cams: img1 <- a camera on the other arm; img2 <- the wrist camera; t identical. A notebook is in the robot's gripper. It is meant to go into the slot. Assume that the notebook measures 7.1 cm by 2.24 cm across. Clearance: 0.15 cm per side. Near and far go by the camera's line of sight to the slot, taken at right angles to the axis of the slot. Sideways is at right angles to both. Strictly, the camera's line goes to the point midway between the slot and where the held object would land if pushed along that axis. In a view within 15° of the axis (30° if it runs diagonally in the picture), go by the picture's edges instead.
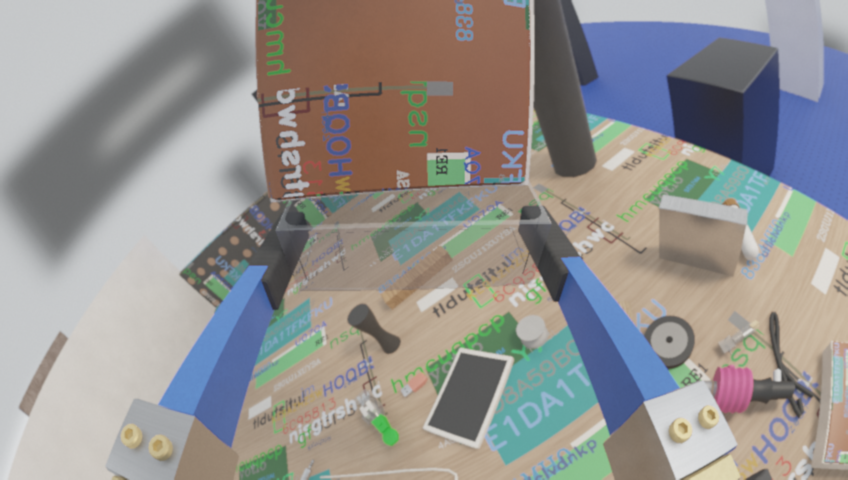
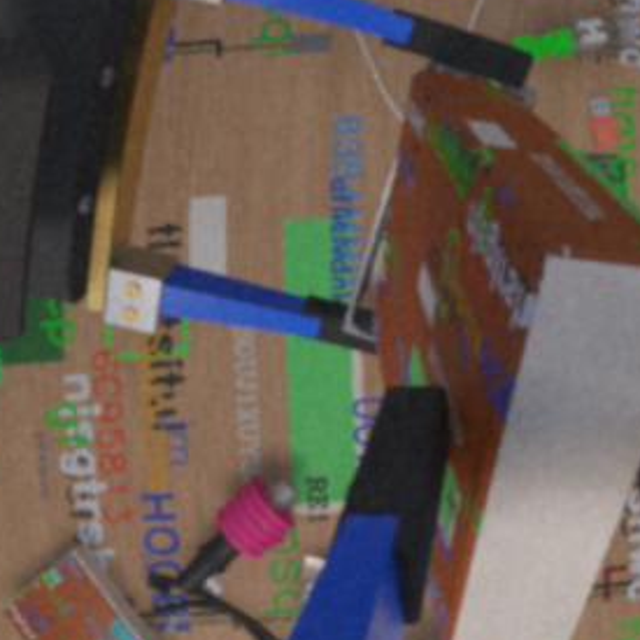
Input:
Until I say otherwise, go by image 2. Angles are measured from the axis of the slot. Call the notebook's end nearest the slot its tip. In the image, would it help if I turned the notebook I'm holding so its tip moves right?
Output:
Yes

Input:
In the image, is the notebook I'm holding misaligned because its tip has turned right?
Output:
No

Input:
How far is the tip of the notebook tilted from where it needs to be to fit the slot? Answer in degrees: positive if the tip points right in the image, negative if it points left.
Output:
-18°

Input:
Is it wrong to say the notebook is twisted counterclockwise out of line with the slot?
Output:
No

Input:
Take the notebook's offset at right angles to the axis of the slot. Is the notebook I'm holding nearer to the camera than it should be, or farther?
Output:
It's nearer than it should be.

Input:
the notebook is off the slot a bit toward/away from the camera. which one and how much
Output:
toward, 3.9 mm

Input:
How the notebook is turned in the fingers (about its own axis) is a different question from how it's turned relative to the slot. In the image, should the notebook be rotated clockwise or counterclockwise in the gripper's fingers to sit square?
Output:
counterclockwise
